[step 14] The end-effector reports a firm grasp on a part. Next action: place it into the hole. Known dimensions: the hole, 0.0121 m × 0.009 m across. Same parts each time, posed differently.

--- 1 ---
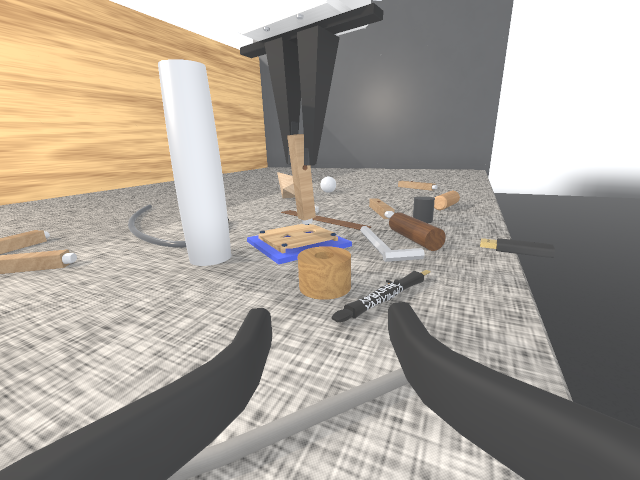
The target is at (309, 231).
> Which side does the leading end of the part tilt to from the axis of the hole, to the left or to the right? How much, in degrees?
Right, 4°
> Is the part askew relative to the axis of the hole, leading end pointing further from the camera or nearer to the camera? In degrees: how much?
Further, 5°
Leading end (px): (307, 222)
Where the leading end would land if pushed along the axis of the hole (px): (307, 231)

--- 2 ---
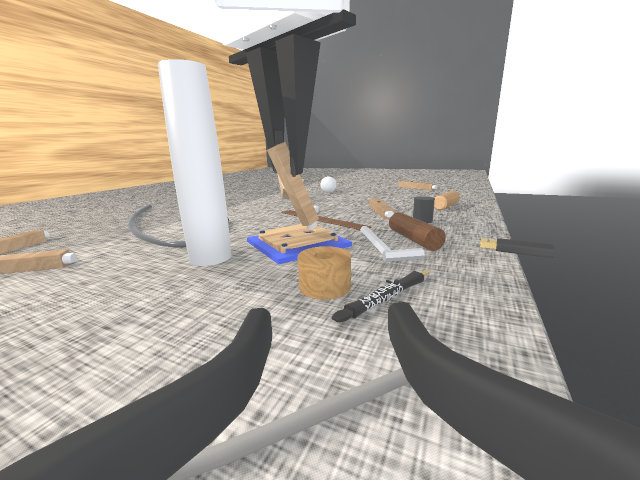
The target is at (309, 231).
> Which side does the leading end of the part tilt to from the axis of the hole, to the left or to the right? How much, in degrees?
Right, 21°
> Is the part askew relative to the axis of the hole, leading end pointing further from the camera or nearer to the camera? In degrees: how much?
Further, 4°
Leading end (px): (313, 227)
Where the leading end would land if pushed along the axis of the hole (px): (313, 232)

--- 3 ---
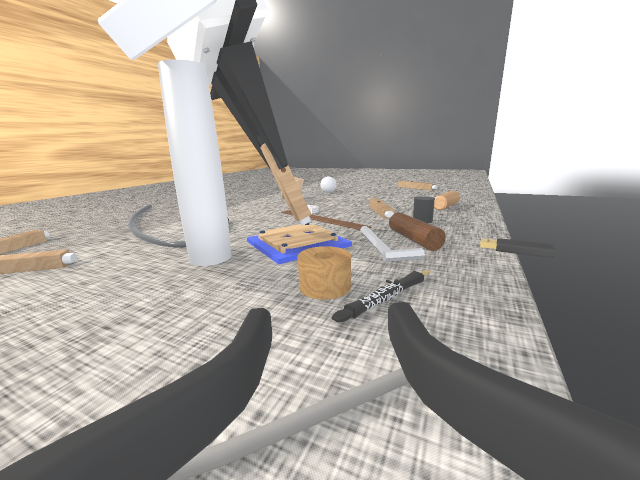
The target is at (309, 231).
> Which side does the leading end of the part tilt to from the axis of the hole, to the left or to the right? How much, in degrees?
Right, 23°
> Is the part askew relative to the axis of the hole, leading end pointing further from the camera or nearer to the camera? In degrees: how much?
Nearer, 7°
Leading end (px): (306, 223)
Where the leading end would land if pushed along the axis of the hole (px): (306, 231)

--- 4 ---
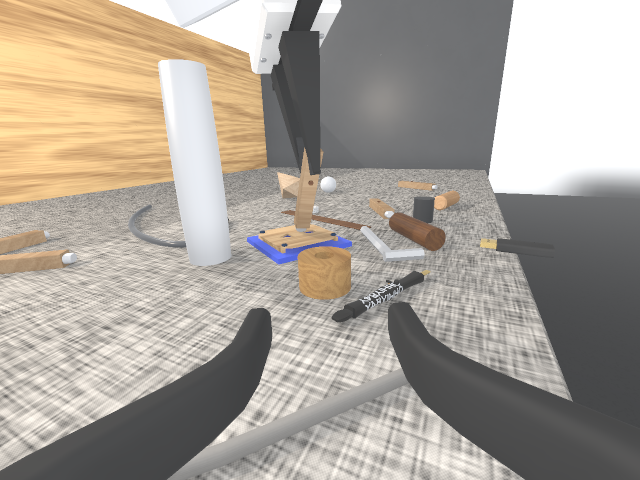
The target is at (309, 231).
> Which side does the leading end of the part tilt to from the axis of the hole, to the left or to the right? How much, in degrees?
Left, 10°
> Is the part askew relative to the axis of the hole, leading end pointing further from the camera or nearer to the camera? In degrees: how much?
Further, 18°
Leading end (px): (300, 229)
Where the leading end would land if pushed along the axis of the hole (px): (300, 231)

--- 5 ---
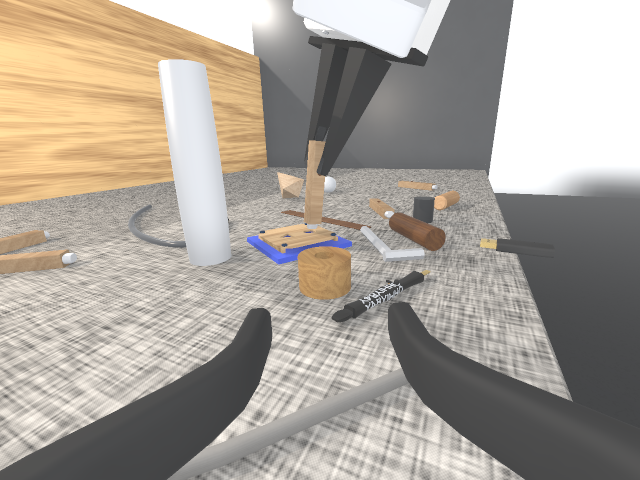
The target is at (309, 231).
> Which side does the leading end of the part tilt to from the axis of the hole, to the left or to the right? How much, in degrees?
Left, 6°
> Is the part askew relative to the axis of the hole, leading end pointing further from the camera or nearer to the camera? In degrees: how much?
Nearer, 1°
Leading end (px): (312, 228)
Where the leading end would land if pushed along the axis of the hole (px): (312, 231)

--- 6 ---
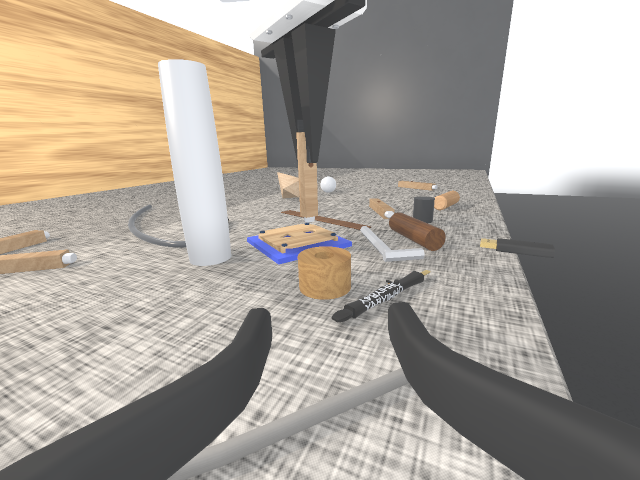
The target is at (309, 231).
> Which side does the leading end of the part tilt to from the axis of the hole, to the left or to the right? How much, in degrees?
0°
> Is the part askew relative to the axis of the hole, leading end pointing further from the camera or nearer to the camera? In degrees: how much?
0°
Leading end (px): (309, 221)
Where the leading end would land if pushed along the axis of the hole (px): (309, 231)

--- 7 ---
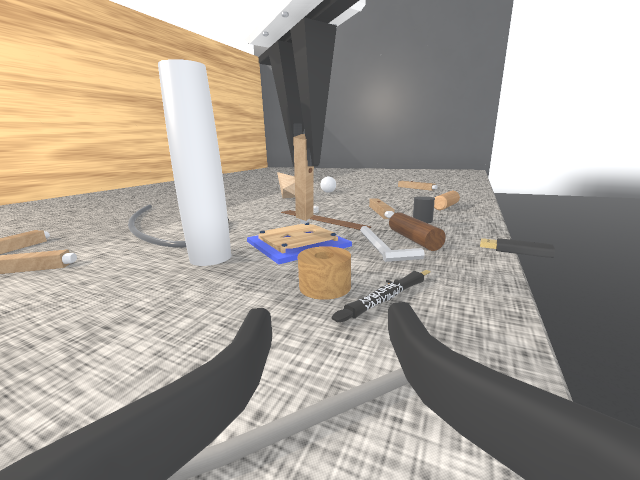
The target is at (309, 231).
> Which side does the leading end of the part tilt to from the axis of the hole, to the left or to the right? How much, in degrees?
Left, 2°
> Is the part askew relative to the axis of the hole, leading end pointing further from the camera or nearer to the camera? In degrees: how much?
Further, 17°
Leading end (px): (304, 221)
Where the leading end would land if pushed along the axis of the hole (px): (305, 230)

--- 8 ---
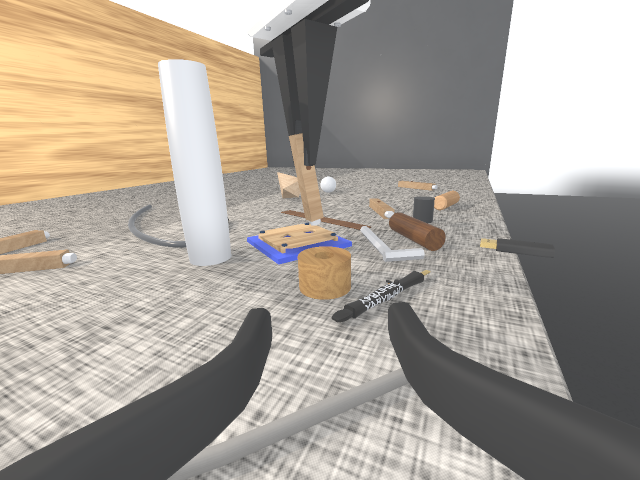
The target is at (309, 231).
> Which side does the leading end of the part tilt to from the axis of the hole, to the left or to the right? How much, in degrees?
Right, 9°
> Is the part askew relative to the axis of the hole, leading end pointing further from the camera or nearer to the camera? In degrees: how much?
Further, 5°
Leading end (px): (315, 223)
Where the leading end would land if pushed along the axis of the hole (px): (316, 233)
